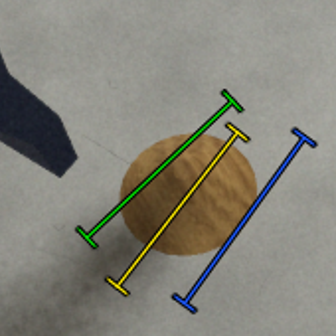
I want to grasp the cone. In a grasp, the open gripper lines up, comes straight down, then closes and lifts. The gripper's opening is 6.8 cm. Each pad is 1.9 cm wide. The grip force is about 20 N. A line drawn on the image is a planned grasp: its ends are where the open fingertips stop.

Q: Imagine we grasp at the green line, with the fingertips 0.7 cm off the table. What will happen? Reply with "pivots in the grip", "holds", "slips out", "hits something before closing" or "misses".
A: slips out
